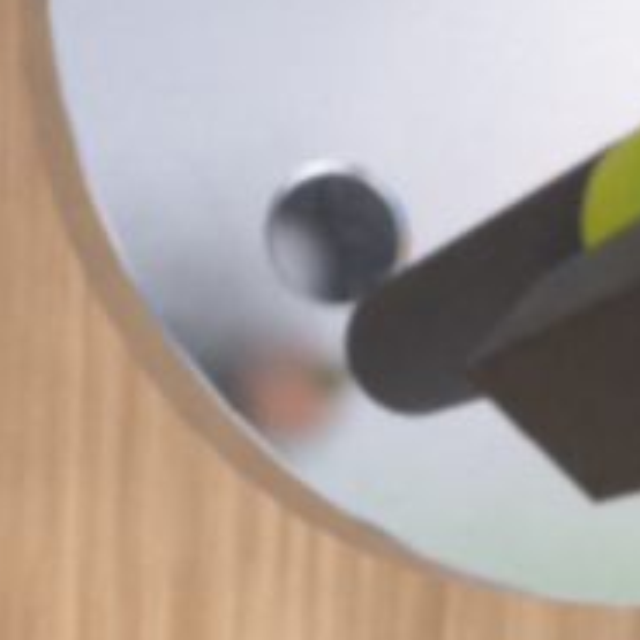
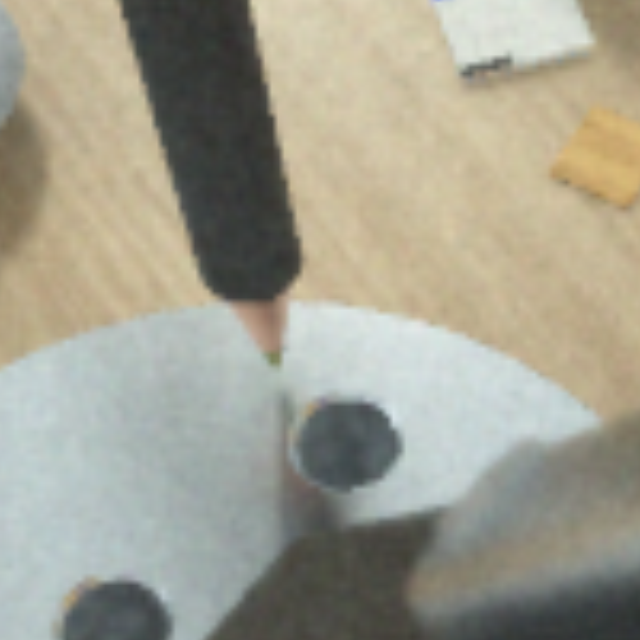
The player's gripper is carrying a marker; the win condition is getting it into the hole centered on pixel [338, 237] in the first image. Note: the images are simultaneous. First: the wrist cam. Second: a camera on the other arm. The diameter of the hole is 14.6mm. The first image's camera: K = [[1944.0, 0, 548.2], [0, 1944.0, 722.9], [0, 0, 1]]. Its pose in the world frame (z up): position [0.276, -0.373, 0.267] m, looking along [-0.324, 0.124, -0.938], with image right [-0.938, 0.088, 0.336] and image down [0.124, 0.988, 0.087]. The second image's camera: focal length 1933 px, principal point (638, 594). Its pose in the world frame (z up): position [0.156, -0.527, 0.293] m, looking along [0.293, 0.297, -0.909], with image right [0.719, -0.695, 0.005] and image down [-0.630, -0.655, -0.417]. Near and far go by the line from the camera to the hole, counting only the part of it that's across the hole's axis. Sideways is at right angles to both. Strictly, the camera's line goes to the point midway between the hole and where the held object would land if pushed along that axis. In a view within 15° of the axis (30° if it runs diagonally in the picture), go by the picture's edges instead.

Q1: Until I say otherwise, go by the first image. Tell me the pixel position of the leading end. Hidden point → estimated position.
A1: (357, 370)
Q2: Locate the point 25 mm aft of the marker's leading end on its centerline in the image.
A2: (411, 346)
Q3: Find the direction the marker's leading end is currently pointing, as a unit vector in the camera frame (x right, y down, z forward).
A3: [-0.31, -0.08, 0.95]
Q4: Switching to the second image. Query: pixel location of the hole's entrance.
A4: (345, 440)
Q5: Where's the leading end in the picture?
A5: (276, 365)
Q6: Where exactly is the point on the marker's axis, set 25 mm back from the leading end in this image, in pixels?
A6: (250, 264)
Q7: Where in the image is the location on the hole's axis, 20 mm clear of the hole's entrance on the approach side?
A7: (326, 366)
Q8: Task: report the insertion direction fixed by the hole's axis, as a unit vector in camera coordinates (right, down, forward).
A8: [-0.01, 0.42, 0.91]
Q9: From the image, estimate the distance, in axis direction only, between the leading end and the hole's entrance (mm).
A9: 2.7
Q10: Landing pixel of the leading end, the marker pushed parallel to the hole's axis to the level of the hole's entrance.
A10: (279, 374)
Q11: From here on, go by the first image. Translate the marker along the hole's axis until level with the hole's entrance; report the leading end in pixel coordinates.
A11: (351, 372)
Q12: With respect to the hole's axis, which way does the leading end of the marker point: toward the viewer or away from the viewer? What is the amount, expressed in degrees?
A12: 1 degree away
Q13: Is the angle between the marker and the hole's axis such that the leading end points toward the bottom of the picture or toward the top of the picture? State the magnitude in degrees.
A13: 1 degree down
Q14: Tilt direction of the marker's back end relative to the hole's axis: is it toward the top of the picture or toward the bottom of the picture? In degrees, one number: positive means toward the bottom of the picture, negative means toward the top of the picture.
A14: -1
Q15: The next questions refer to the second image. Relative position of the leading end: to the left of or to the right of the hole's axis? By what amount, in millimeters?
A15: 6.5 mm left
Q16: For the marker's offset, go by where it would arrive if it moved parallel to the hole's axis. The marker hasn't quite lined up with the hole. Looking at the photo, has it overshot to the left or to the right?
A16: It has overshot to the left.
